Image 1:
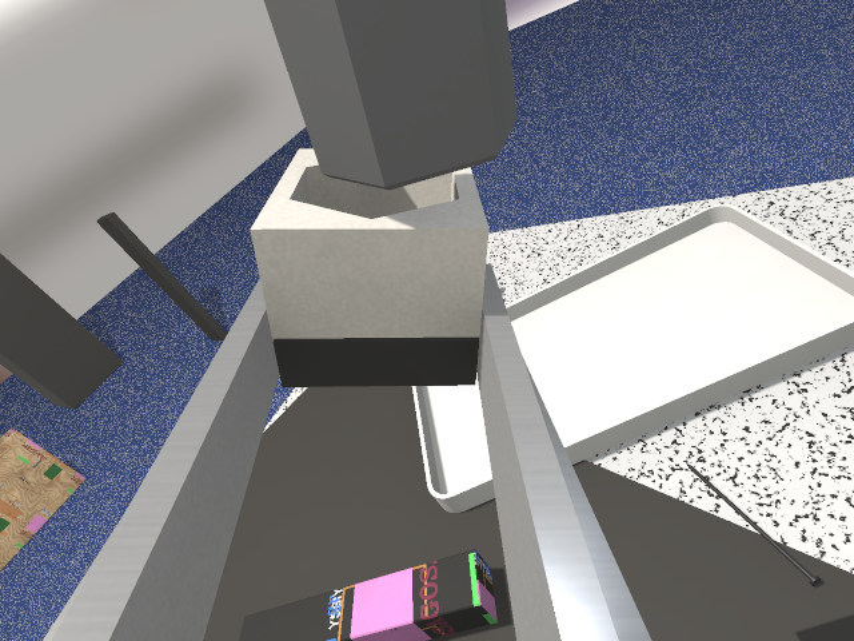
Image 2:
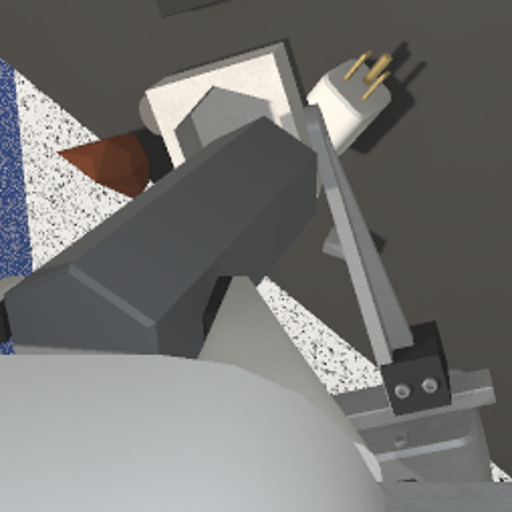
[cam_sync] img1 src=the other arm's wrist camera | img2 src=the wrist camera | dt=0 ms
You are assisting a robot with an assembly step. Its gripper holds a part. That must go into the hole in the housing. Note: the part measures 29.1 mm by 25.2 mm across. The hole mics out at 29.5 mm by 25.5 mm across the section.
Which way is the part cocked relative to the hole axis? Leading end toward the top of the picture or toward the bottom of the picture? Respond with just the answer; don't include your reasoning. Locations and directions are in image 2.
Up
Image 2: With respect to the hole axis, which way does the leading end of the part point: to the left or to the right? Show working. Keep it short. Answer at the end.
Leading end at [266, 175]
50 mm back along its center line: [168, 268]
If it were straight, that would be at [223, 258]
The difference has a component of 57.4 px to the left
At about 5.52 px/mm, that's 57.4 / 5.52 = 10.4 mm
Its back end leans asin(10.4 / 50) = 12° that way, so its leading end points to the right
Answer: Right
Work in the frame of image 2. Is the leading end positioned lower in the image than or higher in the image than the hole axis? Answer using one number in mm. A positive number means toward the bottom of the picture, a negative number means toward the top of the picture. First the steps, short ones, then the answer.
Leading end at [266, 175], hole at [233, 145]
Gap along the axis ≈ 7.1 mm
Pushed straight in, it lands at [270, 166]
Its miss has a component of 20.5 px toward the bottom of the picture
Scale that way ≈ 4.05 px/mm
Offset = 20.5 / 4.05 = 5.1 mm
Answer: 5.1
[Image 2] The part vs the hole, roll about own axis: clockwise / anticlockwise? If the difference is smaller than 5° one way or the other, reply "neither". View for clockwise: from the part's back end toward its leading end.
Clockwise
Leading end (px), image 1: [422, 151]
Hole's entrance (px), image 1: [377, 181]
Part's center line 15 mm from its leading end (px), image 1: [397, 35]
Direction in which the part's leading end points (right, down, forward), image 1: [0.21, 0.81, 0.55]
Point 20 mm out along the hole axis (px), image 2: [216, 169]
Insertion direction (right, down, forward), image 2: [0.07, -0.42, 0.91]
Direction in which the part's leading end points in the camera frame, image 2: [0.28, -0.45, 0.85]
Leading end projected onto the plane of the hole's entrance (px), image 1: [422, 199]
